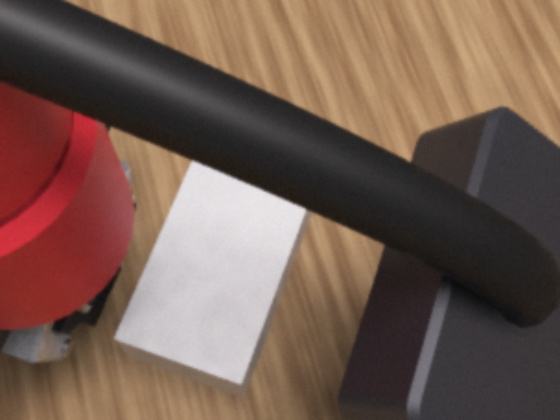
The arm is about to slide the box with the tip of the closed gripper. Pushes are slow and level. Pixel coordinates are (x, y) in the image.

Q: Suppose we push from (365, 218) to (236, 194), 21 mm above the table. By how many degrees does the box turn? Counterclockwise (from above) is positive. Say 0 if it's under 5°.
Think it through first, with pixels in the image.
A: In the image, it goes mostly left.
The center of mass is at (223, 266). Projected to the push's height, it's at (221, 257).
The push's line passes above the center of mass.
Pushing left, above the center of mass, turns it counterclockwise.
Answer: 37
